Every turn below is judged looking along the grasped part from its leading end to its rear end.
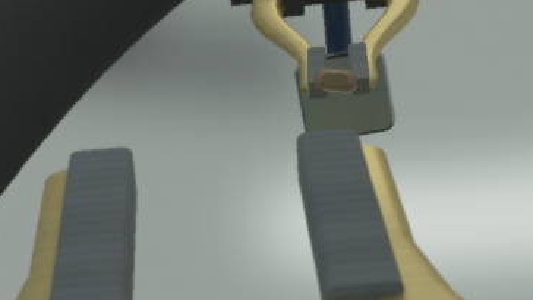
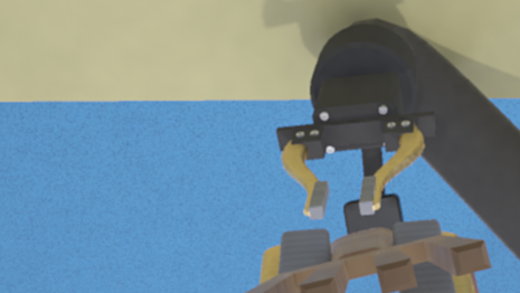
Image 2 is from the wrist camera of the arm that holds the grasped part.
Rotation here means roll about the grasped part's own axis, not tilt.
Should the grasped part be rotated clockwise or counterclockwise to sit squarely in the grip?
counterclockwise
